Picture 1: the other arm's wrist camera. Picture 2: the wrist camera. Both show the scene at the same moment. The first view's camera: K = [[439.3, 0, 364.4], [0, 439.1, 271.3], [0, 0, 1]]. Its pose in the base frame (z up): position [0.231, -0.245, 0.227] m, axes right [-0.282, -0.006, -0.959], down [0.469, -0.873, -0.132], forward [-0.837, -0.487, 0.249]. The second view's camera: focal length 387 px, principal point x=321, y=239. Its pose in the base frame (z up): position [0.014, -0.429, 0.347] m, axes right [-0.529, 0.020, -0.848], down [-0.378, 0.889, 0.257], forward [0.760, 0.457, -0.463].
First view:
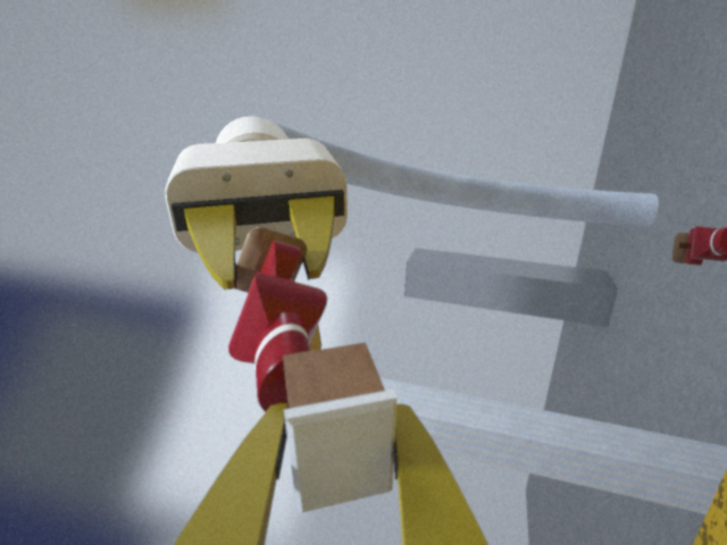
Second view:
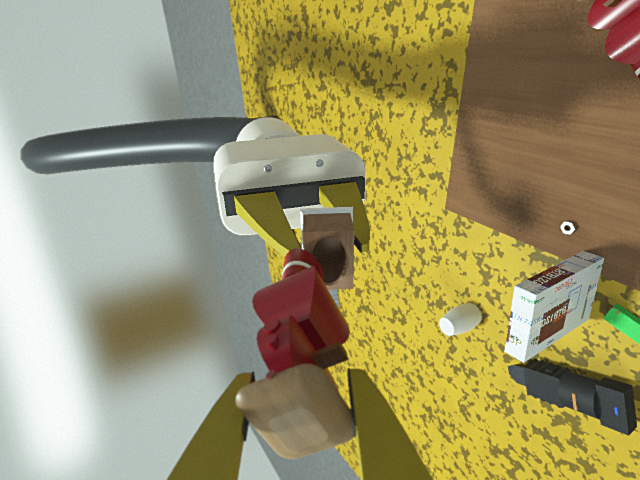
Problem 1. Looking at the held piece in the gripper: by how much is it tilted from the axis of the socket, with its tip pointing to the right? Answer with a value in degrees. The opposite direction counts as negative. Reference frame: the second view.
0
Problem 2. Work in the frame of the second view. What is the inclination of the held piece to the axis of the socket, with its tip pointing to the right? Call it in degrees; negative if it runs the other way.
0
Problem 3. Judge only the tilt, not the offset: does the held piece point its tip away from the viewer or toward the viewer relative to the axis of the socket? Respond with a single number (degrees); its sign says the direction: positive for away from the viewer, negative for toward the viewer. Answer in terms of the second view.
0
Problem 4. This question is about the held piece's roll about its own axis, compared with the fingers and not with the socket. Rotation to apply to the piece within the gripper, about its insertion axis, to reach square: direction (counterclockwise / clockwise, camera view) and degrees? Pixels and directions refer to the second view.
clockwise, 25°
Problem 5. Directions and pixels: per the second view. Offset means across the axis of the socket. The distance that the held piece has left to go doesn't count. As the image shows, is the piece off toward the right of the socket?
No
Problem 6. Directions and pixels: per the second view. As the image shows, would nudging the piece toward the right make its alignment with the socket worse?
No
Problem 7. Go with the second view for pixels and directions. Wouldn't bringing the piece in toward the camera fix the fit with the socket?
Yes
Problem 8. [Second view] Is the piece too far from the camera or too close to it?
Too far from the camera, by 2.1 mm.
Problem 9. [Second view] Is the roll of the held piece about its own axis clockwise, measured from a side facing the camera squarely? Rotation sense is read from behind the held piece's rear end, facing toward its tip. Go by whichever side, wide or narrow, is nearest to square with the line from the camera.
no
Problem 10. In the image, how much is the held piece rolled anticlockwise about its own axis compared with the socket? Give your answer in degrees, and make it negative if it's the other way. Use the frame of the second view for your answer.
25
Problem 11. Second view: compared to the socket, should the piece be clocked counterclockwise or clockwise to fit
clockwise
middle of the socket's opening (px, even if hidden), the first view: x=327, y=390
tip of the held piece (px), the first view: x=286, y=387
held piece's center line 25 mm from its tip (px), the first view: x=279, y=336
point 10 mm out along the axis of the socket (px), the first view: x=321, y=368
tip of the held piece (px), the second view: x=304, y=268
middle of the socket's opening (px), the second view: x=328, y=261
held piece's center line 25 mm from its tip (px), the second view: x=302, y=301
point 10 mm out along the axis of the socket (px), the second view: x=329, y=273
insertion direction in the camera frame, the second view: [-0.02, -0.46, 0.89]
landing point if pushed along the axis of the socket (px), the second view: x=304, y=266
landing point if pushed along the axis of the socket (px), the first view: x=287, y=392
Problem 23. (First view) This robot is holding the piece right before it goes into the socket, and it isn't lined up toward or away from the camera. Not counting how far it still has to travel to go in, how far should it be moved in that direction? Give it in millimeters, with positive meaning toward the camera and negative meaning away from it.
-2.8 mm
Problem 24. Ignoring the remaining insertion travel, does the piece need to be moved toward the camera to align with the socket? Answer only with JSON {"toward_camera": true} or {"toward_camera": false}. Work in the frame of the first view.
{"toward_camera": false}
